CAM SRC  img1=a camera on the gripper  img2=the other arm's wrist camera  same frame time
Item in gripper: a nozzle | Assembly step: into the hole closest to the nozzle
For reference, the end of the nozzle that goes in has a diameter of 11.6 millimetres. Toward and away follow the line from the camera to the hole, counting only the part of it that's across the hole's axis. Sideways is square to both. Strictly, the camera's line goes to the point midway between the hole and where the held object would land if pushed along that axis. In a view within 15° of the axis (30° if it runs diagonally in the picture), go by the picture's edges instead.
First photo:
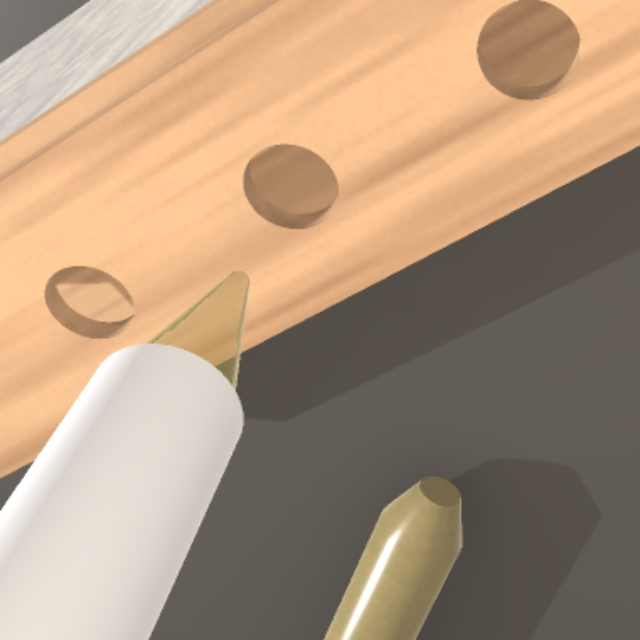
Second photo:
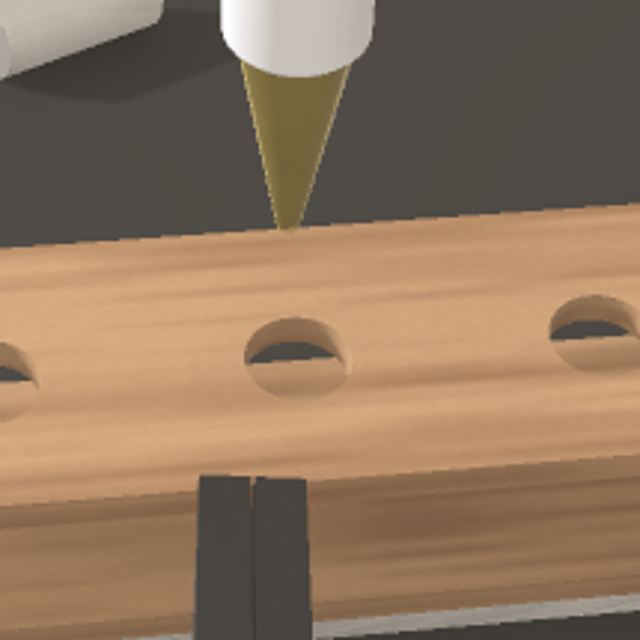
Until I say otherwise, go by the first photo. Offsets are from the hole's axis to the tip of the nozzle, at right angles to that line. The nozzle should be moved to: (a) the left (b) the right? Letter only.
b

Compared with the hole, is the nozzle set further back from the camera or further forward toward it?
Further back

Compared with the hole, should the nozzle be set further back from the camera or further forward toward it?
Further forward

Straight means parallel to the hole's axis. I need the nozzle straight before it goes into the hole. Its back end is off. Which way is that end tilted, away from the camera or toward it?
Toward the camera.

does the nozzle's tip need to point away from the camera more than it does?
no

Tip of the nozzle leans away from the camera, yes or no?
Yes

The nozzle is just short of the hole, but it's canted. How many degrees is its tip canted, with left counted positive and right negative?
-4°
